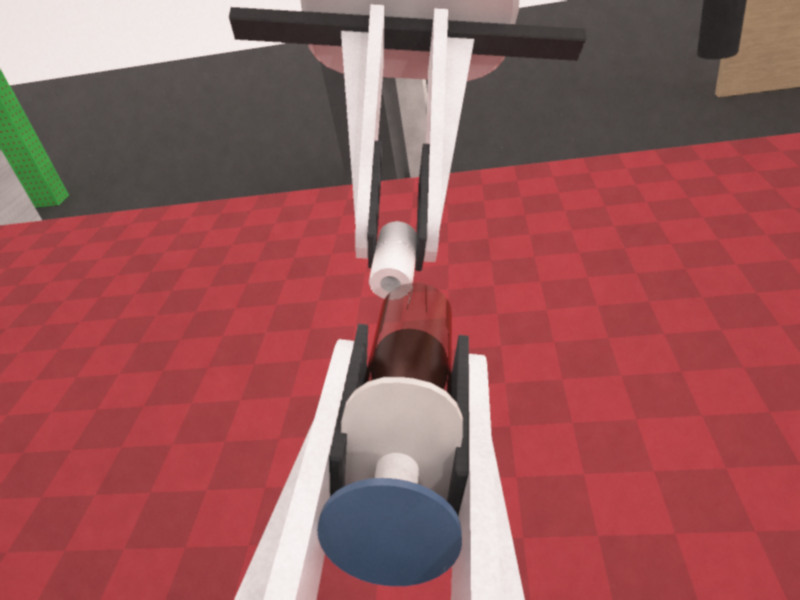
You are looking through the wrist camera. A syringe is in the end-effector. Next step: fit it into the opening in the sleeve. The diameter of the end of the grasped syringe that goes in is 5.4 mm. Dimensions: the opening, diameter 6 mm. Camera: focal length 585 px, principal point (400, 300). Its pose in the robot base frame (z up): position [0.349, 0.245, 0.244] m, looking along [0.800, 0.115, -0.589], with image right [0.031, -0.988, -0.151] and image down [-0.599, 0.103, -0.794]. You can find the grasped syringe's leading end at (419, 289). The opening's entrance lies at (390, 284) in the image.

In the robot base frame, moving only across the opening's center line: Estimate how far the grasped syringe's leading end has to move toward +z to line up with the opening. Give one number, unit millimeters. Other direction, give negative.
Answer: 2
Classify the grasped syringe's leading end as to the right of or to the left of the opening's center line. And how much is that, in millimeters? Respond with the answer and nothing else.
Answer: 8 mm right
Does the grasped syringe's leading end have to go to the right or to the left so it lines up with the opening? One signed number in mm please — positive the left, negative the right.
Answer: 8
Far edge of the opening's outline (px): (389, 292)
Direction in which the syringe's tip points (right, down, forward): [0.08, -0.47, 0.88]
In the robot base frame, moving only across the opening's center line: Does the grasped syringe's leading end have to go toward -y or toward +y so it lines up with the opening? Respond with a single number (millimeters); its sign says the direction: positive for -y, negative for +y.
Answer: -8
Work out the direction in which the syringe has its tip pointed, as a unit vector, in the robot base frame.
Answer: [0.99, -0.03, -0.16]
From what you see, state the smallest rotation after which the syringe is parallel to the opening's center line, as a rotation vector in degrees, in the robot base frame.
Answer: [-1, -12, -2]
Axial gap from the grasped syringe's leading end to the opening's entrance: 1 mm
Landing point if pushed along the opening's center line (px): (419, 286)
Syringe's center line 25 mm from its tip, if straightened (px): (412, 351)
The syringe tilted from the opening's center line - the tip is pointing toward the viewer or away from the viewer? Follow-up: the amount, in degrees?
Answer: 12 degrees away
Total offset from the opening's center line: 8 mm
